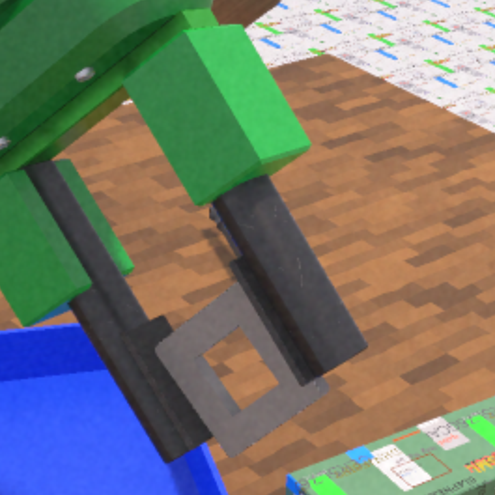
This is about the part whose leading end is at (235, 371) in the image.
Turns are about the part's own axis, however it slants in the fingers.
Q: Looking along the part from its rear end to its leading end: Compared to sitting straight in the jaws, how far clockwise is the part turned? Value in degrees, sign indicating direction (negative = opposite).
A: 4.3
